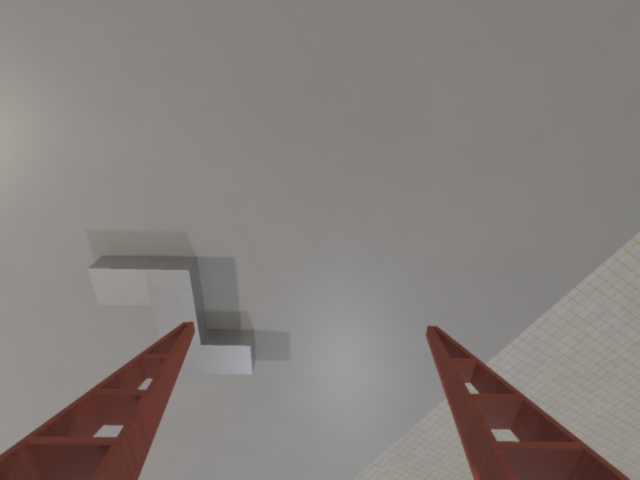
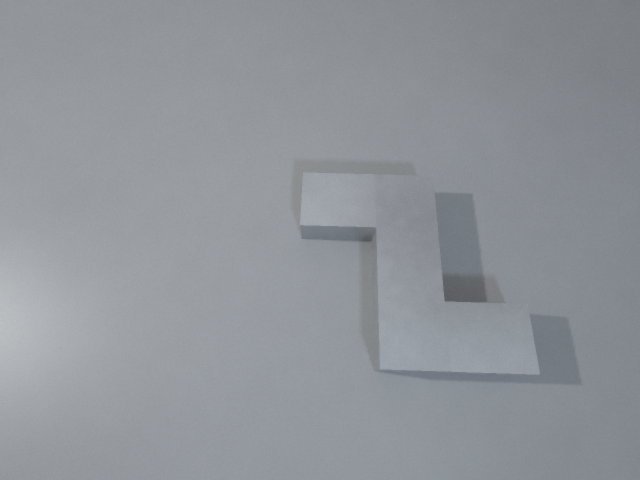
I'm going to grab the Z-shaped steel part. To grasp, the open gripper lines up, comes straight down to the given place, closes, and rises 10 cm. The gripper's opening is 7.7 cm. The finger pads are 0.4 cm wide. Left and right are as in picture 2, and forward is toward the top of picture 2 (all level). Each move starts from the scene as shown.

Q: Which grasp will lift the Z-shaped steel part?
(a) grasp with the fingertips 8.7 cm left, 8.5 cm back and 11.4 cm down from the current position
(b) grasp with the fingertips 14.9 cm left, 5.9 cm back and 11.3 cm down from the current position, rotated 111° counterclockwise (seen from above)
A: (a)

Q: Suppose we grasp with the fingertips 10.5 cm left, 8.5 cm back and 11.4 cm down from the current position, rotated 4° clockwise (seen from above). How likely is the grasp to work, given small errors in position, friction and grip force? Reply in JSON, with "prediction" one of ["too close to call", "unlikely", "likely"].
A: {"prediction": "likely"}

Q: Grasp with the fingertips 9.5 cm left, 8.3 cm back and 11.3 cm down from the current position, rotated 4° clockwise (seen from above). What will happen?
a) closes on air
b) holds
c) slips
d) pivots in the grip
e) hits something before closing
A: b

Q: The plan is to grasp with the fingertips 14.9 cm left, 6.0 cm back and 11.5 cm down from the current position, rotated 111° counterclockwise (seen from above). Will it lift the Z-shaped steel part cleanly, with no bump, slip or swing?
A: No

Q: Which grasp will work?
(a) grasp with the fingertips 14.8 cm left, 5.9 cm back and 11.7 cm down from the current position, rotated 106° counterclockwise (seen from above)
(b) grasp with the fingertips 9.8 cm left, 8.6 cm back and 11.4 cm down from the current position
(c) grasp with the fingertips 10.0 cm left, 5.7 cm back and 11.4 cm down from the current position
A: (b)

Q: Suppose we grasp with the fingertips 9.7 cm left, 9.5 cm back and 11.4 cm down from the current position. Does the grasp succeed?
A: Yes
